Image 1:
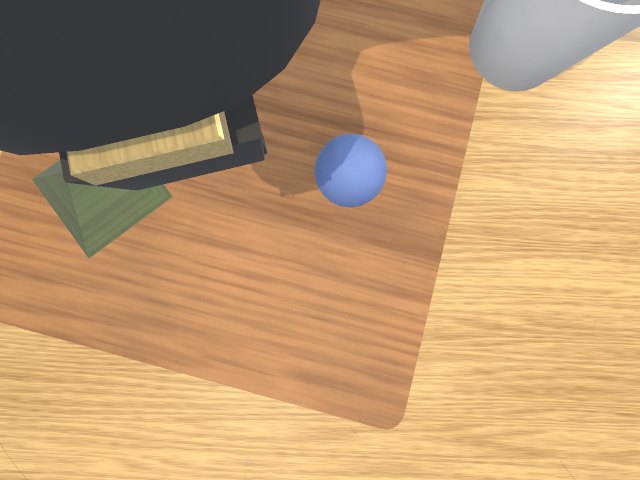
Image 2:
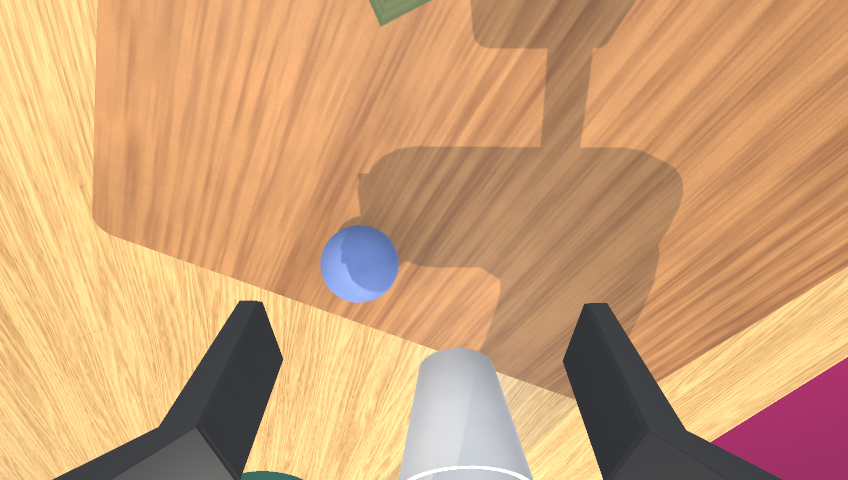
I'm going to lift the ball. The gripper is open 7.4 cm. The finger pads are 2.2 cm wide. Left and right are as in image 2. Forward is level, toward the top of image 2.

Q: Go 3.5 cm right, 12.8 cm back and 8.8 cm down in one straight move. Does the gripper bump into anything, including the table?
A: Yes.
